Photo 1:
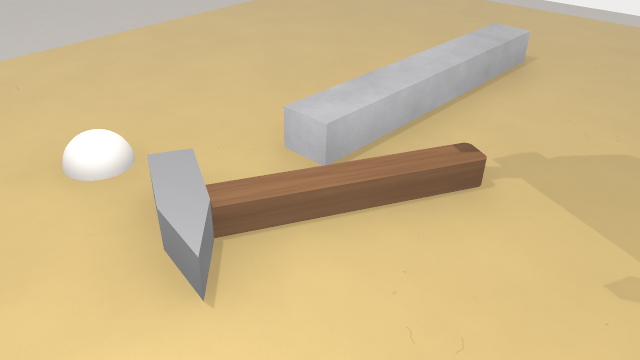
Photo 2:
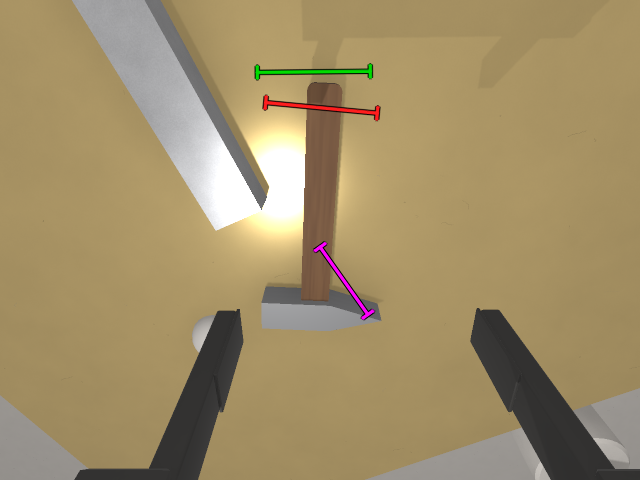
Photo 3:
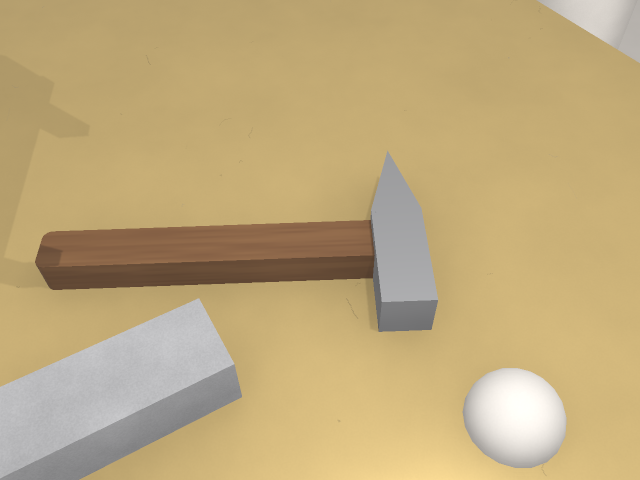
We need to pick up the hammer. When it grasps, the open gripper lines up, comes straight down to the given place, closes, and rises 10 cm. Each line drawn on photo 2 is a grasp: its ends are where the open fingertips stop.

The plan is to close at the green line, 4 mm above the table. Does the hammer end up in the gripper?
No
